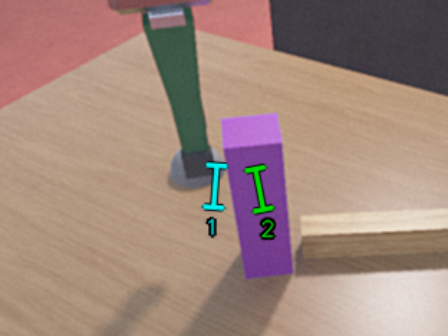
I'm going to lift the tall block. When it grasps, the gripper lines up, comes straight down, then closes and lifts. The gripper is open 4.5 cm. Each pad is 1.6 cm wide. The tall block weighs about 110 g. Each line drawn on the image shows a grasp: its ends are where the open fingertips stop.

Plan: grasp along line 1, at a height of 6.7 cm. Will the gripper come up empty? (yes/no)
yes
